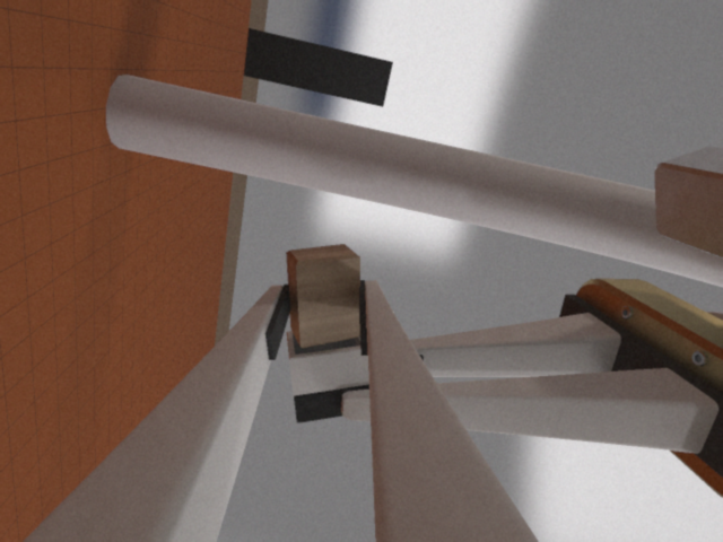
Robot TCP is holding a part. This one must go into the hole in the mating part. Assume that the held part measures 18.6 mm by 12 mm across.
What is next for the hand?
Tilt the part's back end 3° left, pivoting on its leading end. Twist it 10° clockwise, as seen from its back end. Then push it straight in.
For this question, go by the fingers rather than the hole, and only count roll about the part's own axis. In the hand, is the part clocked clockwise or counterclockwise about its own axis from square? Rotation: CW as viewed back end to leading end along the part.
counterclockwise
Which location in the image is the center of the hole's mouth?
(326, 339)
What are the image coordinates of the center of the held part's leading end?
(325, 334)
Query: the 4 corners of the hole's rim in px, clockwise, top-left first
(292, 332), (354, 324), (362, 345), (294, 354)
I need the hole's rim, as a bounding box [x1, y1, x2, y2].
[292, 324, 362, 354]
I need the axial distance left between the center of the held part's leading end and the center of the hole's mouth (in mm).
1.3 mm
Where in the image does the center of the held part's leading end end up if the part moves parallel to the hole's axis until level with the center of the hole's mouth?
(325, 338)
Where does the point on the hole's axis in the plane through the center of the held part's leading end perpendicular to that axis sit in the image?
(325, 335)
